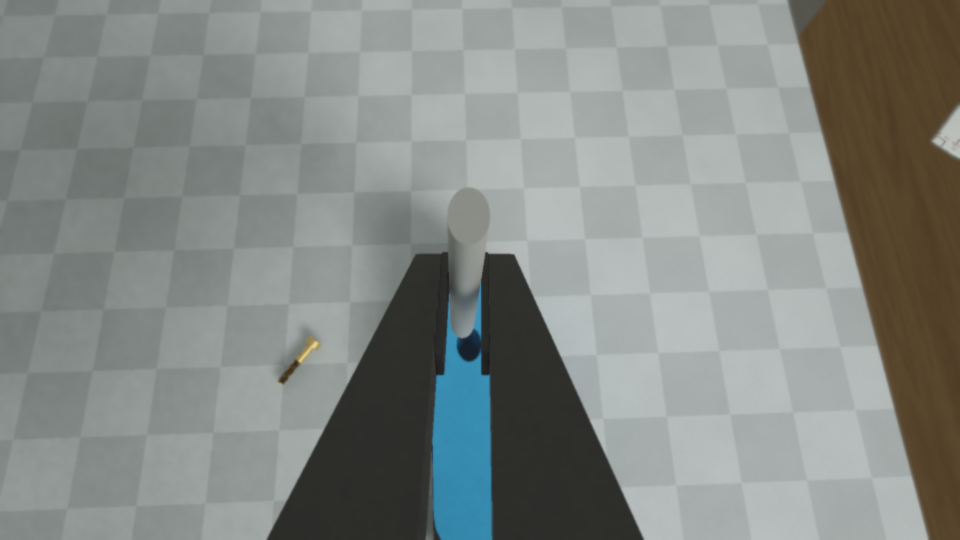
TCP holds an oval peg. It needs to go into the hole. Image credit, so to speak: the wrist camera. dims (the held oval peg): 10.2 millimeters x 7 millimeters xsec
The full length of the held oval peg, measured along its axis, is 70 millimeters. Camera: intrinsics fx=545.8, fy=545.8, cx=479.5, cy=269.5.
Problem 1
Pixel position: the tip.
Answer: (462, 320)

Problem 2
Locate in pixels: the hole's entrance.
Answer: (468, 343)

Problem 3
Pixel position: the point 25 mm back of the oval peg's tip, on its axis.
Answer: (463, 295)

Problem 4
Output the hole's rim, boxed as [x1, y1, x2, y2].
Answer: [456, 326, 481, 361]

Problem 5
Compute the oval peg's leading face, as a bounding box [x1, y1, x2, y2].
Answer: [450, 302, 474, 337]

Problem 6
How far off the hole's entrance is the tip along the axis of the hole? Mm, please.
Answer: Hard to tell when looking along the axis: probably 13 to 32 mm. A side view would help.

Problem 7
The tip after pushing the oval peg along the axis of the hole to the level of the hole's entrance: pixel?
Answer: (463, 333)

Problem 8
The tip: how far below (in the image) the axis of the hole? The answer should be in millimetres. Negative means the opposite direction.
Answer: -3.3

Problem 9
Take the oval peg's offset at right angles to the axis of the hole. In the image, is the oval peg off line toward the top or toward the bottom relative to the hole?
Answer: Toward the top

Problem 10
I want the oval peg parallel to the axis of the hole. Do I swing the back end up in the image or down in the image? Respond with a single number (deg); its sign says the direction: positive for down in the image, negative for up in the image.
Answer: 1

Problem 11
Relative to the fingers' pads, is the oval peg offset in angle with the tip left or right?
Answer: left

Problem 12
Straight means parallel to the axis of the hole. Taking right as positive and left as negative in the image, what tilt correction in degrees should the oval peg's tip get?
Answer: 2°

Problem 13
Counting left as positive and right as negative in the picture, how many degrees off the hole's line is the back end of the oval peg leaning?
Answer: -2°
